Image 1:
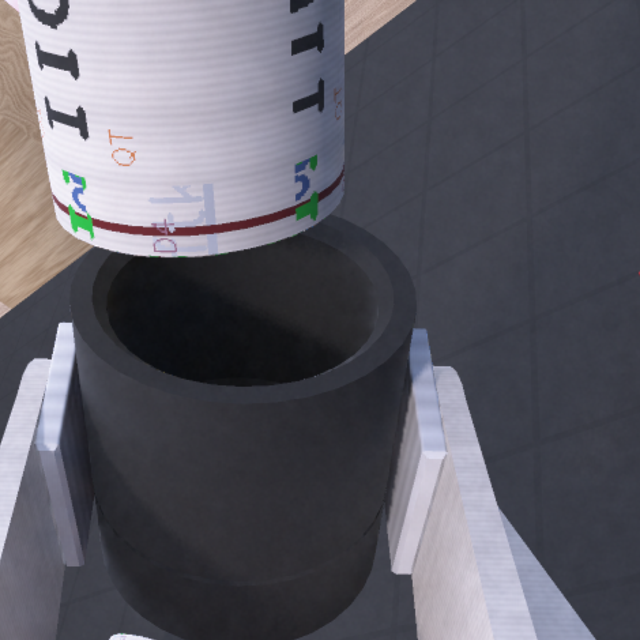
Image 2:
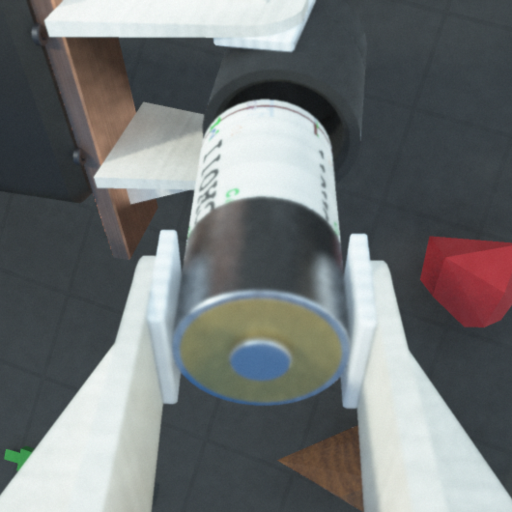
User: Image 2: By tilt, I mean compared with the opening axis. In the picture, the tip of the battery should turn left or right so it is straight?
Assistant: right

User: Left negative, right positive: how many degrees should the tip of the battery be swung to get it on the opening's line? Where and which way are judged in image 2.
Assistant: 6°

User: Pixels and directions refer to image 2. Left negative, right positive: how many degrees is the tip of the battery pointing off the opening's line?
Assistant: -6°

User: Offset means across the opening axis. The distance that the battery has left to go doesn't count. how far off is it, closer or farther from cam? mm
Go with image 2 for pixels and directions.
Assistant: closer, 3.7 mm

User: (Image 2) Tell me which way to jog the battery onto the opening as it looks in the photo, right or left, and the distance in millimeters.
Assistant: Right, 2.1 millimeters

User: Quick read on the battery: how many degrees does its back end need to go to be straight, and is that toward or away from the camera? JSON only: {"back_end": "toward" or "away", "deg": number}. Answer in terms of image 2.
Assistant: {"back_end": "away", "deg": 6}
